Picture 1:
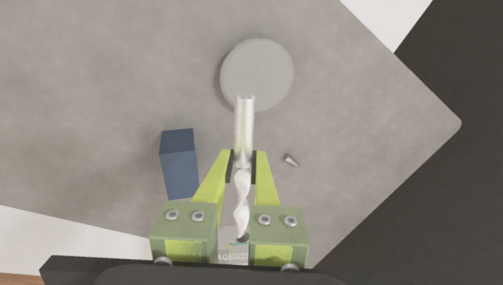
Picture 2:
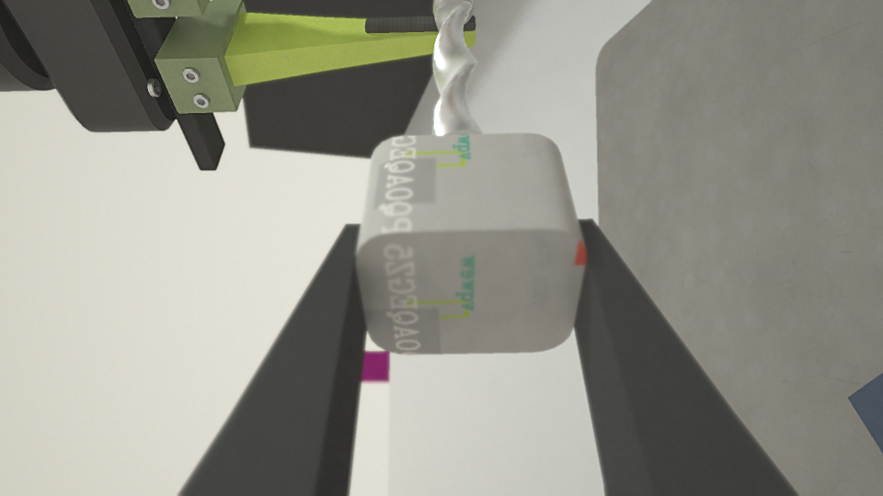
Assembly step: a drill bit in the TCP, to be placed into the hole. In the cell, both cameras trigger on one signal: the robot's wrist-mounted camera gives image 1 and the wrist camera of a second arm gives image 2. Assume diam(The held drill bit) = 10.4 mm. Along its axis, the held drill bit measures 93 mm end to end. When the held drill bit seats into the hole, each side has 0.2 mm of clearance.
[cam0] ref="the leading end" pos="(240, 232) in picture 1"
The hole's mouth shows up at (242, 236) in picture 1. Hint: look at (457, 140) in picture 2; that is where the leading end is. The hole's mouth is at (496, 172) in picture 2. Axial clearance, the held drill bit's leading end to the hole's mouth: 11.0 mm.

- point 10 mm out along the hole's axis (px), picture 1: (241, 225)
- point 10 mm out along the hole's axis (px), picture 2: (492, 143)
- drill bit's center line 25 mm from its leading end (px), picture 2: (455, 69)
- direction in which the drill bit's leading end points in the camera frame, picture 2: [0.01, 0.77, -0.64]
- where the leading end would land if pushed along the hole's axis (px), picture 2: (458, 171)
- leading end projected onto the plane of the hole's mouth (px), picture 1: (242, 244)
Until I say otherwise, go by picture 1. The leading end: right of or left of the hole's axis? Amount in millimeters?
0.8 mm left
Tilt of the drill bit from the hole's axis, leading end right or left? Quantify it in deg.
7° left
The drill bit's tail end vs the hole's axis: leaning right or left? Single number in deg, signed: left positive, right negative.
-7
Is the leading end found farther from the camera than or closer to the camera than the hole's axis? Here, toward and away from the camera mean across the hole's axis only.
closer
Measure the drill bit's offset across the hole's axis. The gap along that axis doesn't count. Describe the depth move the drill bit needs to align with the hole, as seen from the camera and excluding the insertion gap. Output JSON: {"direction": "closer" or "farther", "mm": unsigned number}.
{"direction": "farther", "mm": 7.1}
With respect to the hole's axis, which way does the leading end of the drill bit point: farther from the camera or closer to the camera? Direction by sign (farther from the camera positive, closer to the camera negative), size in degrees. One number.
1
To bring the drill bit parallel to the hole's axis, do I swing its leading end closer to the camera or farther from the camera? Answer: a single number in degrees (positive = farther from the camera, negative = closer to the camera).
-1
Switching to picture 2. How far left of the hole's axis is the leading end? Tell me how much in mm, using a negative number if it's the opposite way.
7.1
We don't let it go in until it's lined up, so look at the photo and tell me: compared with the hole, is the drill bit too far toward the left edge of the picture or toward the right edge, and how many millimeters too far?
Toward the left edge, 7.1 mm
